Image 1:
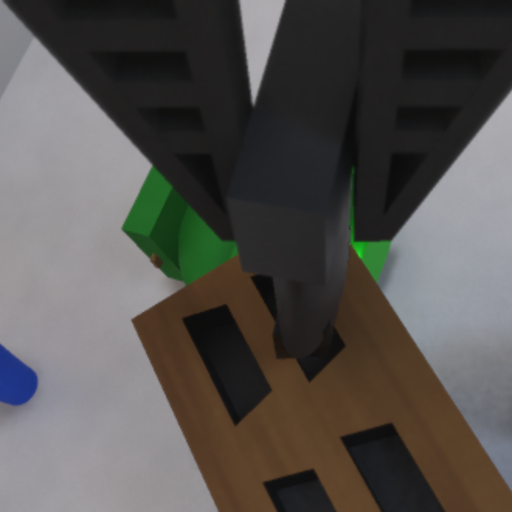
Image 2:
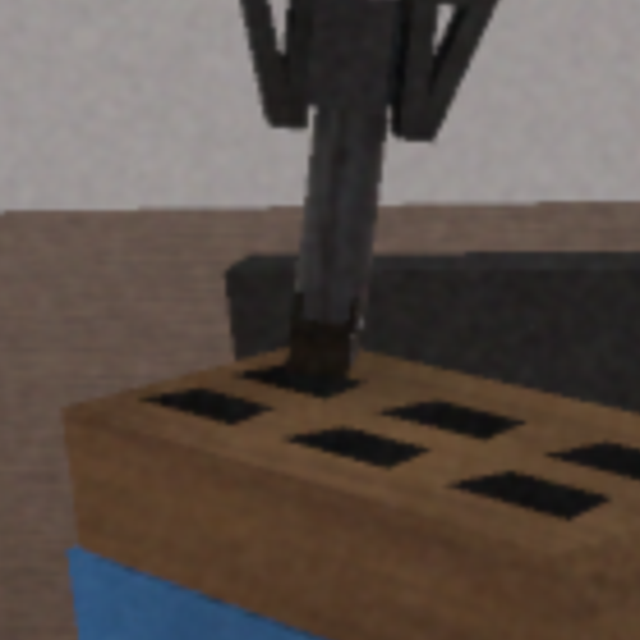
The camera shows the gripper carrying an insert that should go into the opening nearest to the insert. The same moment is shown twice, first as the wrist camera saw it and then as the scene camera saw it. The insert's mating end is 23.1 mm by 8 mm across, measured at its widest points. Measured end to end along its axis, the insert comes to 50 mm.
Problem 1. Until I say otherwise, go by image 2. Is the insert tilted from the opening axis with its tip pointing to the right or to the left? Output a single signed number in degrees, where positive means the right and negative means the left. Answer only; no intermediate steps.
-13
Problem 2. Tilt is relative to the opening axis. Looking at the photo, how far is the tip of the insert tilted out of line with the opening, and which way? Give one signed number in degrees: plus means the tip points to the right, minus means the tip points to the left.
-13°
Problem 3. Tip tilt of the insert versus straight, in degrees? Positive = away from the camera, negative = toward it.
-3°
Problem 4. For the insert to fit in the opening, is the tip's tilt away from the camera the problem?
No
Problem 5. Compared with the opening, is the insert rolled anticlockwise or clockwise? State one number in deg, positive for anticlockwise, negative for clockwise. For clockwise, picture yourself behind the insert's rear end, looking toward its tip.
-39
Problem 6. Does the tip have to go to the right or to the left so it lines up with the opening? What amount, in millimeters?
3 mm left
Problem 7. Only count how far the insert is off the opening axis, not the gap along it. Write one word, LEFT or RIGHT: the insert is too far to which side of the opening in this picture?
RIGHT
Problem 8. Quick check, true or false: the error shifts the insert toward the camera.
False
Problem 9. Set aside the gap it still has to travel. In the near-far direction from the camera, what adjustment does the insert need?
Move it nearer the camera.
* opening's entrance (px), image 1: [299, 315]
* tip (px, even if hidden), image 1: [315, 303]
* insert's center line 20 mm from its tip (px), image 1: [312, 239]
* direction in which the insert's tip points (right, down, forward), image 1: [0.02, 0.37, 0.93]
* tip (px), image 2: [323, 362]
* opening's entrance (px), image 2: [301, 379]
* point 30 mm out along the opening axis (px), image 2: [275, 158]
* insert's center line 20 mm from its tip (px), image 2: [340, 214]
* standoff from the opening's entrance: 2 mm
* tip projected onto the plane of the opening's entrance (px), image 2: [325, 374]
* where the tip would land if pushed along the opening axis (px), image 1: [317, 308]
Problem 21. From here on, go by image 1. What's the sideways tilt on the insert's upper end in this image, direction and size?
Right, 13°
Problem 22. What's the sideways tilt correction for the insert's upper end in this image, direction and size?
Left, 13°
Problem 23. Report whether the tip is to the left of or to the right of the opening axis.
right
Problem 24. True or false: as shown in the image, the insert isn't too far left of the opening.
True
